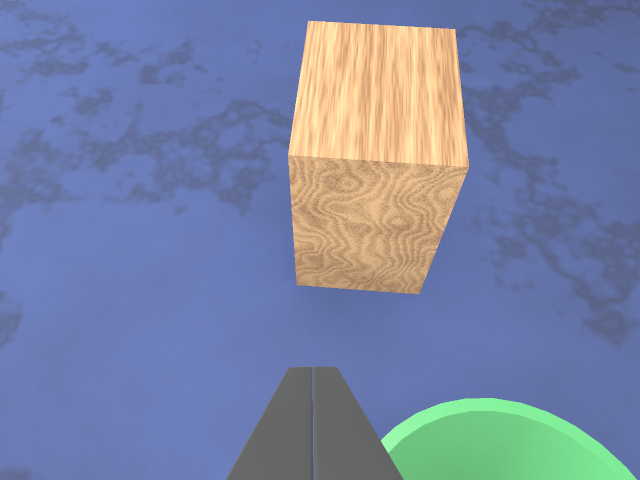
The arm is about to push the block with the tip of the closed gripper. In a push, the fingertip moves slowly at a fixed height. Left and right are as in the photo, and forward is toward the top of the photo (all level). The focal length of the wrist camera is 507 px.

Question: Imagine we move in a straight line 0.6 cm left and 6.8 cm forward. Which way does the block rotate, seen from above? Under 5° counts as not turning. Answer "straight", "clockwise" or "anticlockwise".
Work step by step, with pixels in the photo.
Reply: The push goes from (312, 373) to (294, 165).
In the photo, it goes mostly up.
The center of mass is at (368, 169). Projected to the push's height, it's at (371, 150).
The push's line passes left of the center of mass.
Pushing up, left of the center of mass, turns it clockwise.
Answer: clockwise

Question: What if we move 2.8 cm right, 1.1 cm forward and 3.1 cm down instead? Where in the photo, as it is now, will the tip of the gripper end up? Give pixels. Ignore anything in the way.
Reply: (403, 371)

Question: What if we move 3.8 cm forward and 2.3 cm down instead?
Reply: (313, 282)

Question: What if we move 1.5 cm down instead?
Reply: (314, 390)

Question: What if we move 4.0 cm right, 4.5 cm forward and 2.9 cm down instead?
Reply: (427, 271)
